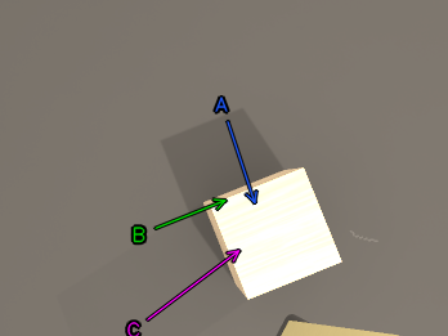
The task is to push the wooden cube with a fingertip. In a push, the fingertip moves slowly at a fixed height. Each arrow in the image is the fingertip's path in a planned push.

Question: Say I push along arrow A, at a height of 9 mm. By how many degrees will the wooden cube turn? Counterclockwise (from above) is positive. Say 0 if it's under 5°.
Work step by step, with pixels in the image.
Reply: The push goes from [227, 121] to [254, 202].
In the image, it goes mostly down.
The center of mass is at [267, 230].
The push's line passes through the center of mass.
Pushing down, through the center of mass, slides it with almost no turn.
Answer: 0
